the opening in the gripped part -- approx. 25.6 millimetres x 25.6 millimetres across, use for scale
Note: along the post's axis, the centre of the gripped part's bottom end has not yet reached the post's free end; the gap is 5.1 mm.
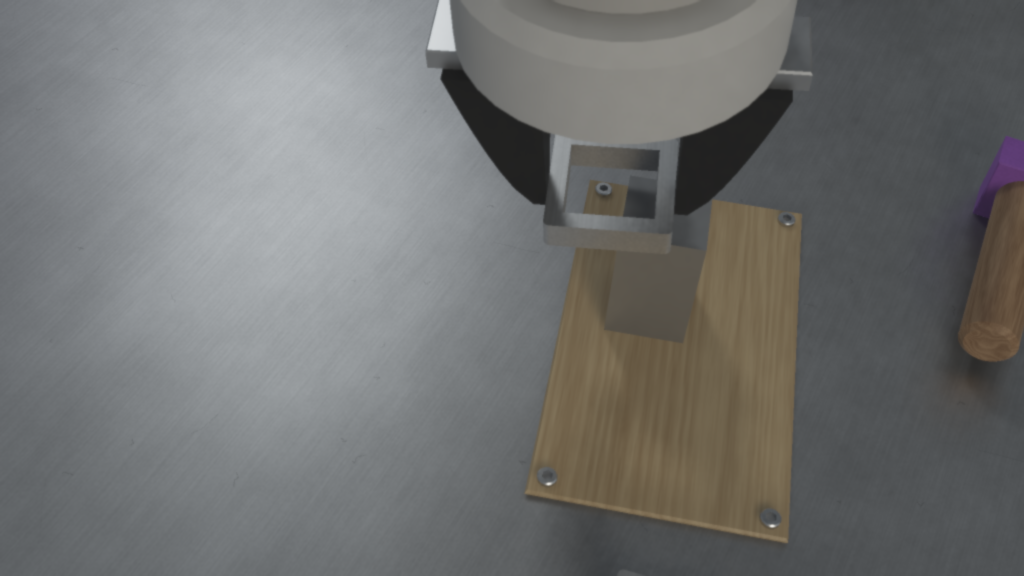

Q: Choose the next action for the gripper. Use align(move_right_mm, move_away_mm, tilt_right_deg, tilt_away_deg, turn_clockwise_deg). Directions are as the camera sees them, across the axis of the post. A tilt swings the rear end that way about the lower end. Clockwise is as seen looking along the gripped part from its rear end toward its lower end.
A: align(16.6, 4.5, 4, 4, 4)
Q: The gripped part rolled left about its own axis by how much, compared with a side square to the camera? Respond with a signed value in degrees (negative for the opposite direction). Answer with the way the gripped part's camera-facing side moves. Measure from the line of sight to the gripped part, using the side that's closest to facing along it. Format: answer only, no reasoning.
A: 2
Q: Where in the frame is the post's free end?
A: [667, 212]
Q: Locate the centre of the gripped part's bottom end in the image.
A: [610, 201]
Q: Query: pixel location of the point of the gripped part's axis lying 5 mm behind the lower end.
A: [611, 190]
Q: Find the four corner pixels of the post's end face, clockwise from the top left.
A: [630, 175], [713, 188], [706, 250], [619, 236]
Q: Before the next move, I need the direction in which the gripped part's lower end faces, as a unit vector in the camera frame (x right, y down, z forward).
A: [0.04, 0.58, 0.81]
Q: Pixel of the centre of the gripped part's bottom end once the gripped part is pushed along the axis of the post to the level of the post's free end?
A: [609, 213]
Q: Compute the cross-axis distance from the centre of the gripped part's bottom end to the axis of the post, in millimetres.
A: 17.2
